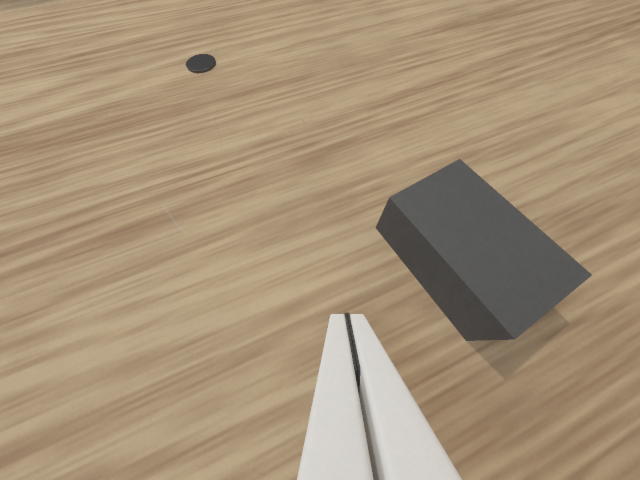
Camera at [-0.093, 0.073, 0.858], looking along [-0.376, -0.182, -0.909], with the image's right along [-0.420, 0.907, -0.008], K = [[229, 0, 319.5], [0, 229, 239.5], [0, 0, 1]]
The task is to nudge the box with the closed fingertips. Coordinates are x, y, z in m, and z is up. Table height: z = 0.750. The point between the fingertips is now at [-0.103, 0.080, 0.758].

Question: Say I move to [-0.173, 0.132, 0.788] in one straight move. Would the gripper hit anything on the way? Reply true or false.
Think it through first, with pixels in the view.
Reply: Path of the gripper's tip: [346, 327] to [559, 201]
Height above the table: 0.008 m to 0.038 m
After 0.037 m, a finger hits the box at [447, 266].
Answer: true
